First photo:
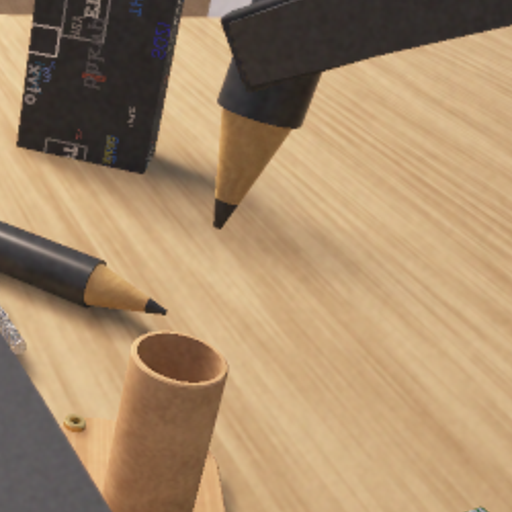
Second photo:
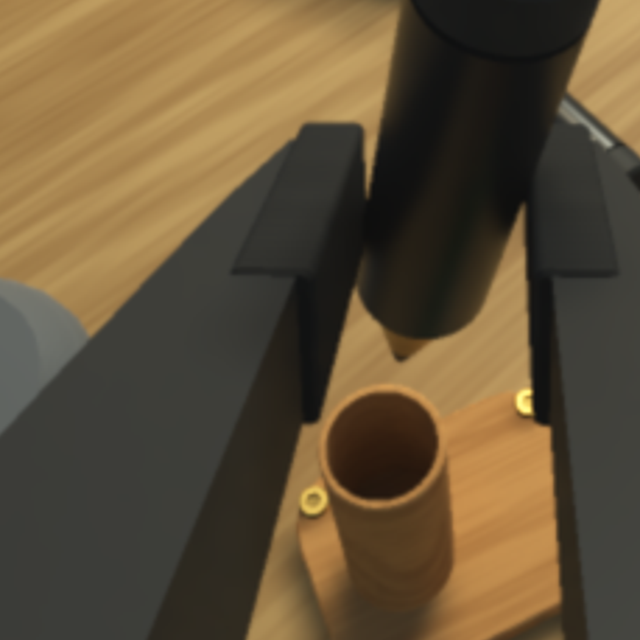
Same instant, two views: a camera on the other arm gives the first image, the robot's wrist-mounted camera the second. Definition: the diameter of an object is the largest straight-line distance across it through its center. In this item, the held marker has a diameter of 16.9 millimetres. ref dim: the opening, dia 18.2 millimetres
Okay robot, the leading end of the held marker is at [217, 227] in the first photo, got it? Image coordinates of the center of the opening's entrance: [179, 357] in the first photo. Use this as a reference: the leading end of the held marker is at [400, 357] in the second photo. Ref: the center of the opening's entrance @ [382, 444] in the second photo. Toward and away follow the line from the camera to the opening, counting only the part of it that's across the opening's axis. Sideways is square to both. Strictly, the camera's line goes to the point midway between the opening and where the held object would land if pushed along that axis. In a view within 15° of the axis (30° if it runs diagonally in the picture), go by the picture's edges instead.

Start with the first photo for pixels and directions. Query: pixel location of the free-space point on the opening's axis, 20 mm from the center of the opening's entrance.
[197, 278]
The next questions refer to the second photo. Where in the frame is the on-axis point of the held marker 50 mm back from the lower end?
[451, 170]
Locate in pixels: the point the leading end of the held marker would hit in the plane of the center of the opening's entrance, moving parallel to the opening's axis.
[411, 447]
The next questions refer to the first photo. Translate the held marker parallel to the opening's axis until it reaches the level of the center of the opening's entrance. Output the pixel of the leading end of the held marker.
[189, 348]
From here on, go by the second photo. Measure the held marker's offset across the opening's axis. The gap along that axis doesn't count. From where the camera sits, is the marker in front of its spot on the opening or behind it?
in front
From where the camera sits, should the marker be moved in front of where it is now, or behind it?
behind
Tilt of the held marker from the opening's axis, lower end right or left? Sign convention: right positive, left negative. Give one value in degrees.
-9
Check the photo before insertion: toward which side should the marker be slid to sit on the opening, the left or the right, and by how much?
The left, 4.6 mm
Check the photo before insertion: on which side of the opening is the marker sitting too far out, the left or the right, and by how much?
The right, 4.6 mm
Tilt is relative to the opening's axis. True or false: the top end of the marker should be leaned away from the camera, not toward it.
True
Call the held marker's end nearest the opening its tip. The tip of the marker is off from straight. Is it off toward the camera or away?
away
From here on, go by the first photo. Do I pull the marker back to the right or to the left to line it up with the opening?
left
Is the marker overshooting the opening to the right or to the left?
right
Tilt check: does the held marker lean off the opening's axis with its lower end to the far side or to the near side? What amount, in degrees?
Near side, 9 degrees
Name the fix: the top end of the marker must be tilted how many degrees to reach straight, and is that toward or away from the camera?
9 degrees toward the camera
